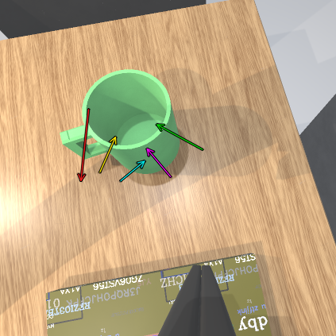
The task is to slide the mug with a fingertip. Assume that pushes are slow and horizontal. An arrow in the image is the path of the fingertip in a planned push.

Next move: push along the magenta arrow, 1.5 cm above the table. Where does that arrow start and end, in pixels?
From [170, 176] to [147, 148]

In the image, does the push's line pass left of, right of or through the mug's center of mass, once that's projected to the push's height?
Through it

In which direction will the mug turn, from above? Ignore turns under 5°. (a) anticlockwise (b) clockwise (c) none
c
